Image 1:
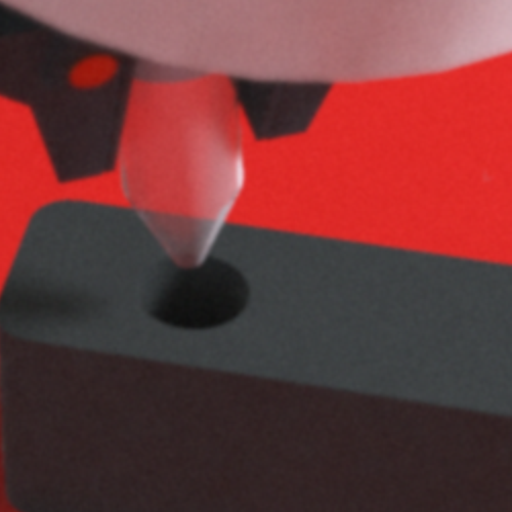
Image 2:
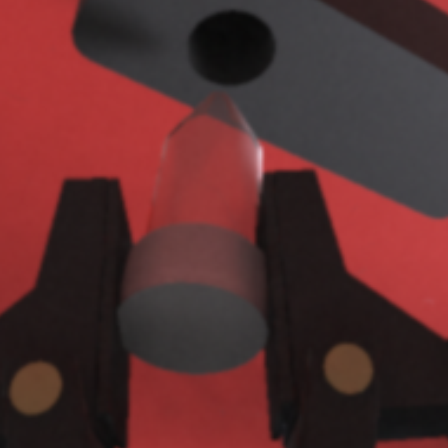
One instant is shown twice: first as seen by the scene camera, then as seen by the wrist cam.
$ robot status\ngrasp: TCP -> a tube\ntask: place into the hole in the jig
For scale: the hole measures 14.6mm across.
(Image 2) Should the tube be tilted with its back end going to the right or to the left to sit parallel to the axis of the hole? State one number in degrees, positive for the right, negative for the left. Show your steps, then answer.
Leading end at (219, 100)
30 mm back along its center line: (200, 250)
If it were straight, that would be at (229, 246)
The difference has a component of 28.7 px to the left
At about 8.26 px/mm, that's 28.7 / 8.26 = 3.5 mm
Its back end leans asin(3.5 / 30) = 7° that way, so its leading end points to the right
So: 7
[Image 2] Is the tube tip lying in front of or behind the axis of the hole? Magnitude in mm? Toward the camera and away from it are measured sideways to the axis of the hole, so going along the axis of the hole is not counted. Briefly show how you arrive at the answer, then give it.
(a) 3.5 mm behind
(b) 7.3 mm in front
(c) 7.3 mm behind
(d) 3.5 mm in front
Image 2: leading end at (219, 100), hole at (231, 49)
Image 1: leading end at (188, 257), hole at (193, 290)
Let g be the gap along the axis, d the offset away from image 2's camera, and s the offset to the right in image 2
s ≈ -2.6 mm
In image 2 it looks 7.7 mm out along the axis: 0.53 g + 0.84 d + 0.02 s = 7.7
In image 1 it looks 4.0 mm out along the axis: 0.75 g - 0.59 d + 0.3 s = 4.0
Solving: g = 9.1 mm, d = 3.5 mm
So: a
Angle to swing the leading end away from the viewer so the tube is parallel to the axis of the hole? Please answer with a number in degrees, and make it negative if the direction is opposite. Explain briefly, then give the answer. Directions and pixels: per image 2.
Leading end at (219, 100)
30 mm back along its center line: (200, 250)
If it were straight, that would be at (229, 246)
The difference has a component of 3.0 px away from the viewer
At about 5.66 px/mm, that's 3.0 / 5.66 = 0.5 mm
Its back end leans asin(0.5 / 30) = 1° that way, so its leading end points toward the viewer
So: 1
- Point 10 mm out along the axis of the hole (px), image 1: (196, 229)
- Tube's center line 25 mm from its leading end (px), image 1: (175, 93)
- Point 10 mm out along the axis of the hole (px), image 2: (235, 84)
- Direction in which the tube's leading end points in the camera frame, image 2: [0.03, -0.60, 0.80]
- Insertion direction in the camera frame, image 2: [-0.08, -0.58, 0.81]
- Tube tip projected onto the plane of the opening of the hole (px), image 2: (217, 68)
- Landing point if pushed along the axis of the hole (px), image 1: (186, 312)
